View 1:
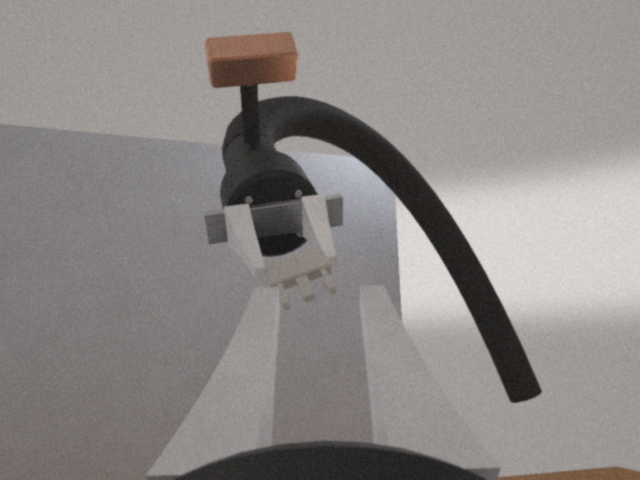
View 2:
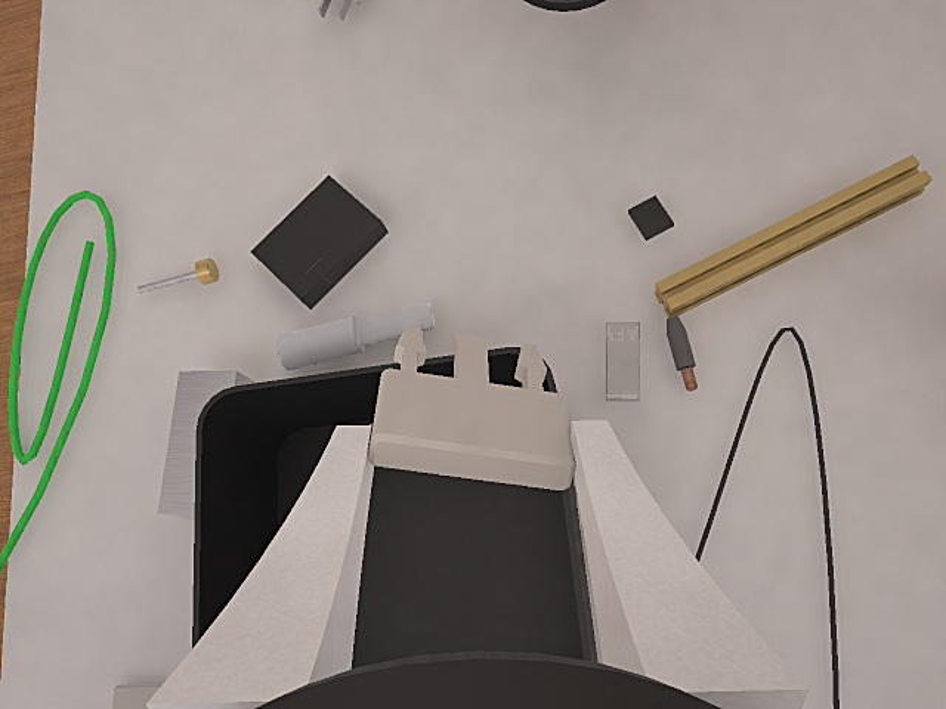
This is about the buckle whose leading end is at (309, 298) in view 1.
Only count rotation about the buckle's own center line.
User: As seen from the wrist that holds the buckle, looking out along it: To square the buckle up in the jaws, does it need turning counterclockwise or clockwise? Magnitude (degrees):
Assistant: 11 degrees counterclockwise

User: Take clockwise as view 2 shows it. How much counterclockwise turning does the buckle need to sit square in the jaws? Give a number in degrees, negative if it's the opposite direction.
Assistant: 11
